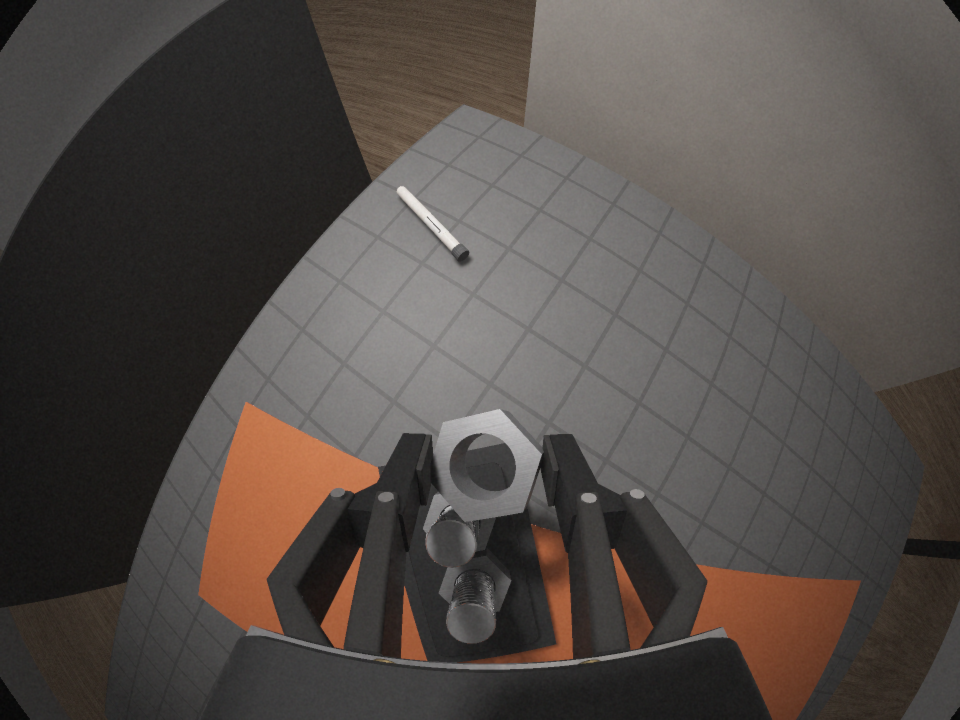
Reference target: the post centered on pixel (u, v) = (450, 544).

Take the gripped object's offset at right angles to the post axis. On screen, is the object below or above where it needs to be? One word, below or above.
above
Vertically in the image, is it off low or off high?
High
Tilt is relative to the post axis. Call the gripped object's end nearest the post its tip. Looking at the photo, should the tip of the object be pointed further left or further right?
It should be pointed further left.
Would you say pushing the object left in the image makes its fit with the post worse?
No
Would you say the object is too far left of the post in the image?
No
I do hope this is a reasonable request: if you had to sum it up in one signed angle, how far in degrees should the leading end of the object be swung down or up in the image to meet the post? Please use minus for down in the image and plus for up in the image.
-3°
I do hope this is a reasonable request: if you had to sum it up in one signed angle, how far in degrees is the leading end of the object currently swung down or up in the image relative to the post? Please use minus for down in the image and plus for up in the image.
+3°
